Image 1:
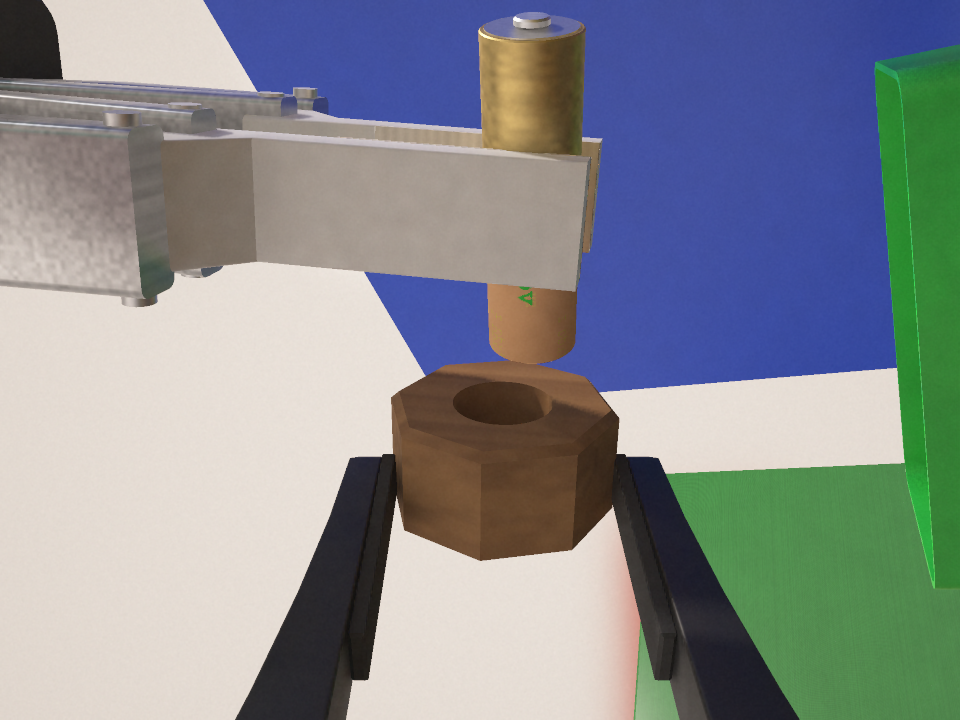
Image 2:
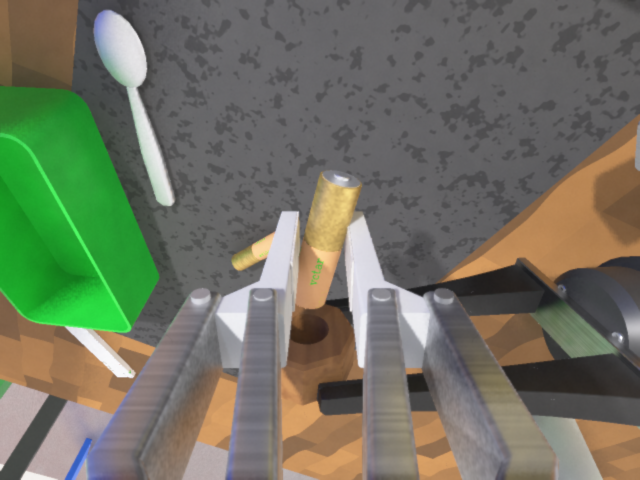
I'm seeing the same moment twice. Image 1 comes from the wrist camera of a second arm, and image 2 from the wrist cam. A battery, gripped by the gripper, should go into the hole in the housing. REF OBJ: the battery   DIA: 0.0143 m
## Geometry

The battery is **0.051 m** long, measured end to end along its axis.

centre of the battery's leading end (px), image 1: (532, 341)
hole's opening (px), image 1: (502, 402)
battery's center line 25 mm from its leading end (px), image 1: (532, 201)
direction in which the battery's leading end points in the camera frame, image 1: [0.04, 0.83, 0.56]
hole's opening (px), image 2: (306, 328)
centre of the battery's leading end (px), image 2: (306, 297)
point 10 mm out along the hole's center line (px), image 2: (307, 308)
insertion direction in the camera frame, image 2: [-0.04, 0.87, 0.49]
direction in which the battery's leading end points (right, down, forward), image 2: [-0.24, 0.84, 0.48]
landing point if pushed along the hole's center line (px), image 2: (306, 320)
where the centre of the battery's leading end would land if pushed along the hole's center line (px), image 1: (530, 404)

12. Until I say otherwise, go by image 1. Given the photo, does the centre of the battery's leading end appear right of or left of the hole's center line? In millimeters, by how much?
4.7 mm right

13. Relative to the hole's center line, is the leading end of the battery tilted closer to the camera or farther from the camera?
farther

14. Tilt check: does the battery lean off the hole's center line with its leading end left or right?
right

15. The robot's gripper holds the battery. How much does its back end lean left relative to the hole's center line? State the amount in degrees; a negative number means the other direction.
2.0
